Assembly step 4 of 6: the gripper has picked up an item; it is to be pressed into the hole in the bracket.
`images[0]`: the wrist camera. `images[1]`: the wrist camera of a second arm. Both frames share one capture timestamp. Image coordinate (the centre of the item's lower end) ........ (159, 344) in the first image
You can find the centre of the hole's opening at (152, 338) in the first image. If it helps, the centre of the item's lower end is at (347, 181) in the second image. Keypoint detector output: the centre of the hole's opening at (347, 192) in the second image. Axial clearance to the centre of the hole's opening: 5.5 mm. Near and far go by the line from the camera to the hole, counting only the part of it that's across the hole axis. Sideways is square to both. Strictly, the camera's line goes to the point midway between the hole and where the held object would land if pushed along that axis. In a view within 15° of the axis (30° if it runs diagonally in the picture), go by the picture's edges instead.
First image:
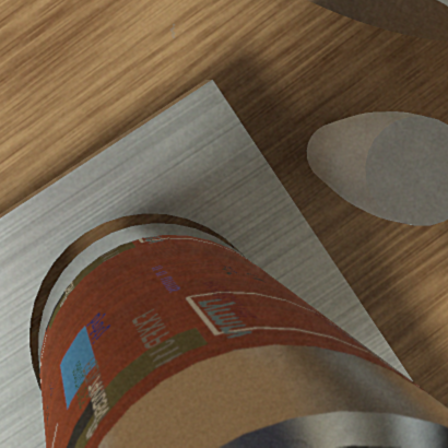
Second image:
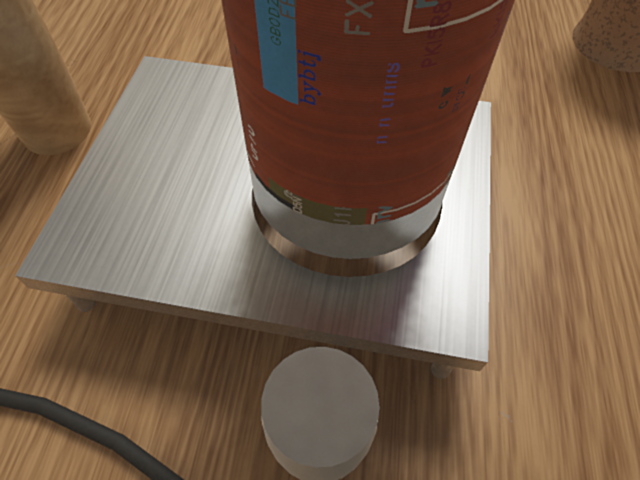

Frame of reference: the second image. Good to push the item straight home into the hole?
Yes. It's lined up and straight, so slide it straight in.
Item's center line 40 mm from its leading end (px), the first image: (201, 421)
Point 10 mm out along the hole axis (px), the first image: (160, 352)
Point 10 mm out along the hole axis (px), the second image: (349, 168)
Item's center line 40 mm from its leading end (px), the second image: (359, 48)
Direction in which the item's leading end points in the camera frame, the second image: [-0.01, 0.54, 0.84]
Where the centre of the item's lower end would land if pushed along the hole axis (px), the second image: (346, 194)
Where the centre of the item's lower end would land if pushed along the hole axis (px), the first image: (154, 336)
